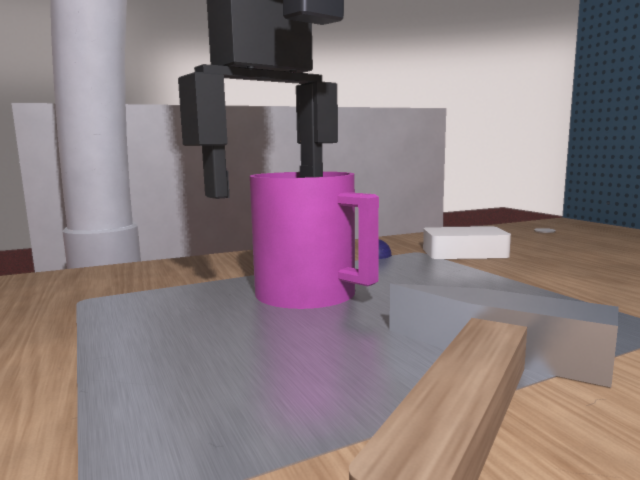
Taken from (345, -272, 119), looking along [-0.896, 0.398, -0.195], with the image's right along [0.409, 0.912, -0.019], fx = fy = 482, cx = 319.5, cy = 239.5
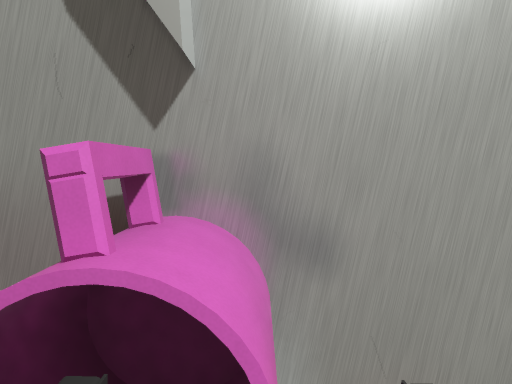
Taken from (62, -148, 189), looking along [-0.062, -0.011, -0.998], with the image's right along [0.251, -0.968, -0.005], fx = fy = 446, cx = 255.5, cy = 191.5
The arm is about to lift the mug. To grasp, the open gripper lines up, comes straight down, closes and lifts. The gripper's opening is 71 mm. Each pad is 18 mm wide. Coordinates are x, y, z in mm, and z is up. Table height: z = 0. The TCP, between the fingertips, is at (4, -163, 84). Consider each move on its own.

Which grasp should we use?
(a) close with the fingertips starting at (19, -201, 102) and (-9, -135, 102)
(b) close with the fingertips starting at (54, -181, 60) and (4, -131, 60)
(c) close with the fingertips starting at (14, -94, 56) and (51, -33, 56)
(b)

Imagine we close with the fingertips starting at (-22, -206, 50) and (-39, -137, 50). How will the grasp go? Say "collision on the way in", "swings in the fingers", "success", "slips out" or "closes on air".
collision on the way in

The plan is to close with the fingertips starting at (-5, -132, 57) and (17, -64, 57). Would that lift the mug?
Yes.

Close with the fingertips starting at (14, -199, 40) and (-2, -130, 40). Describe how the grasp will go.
It's held firmly, and lifts cleanly.

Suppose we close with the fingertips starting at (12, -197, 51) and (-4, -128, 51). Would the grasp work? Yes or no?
Yes

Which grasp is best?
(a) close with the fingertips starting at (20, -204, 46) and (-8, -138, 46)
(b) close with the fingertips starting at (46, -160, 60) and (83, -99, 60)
(a)
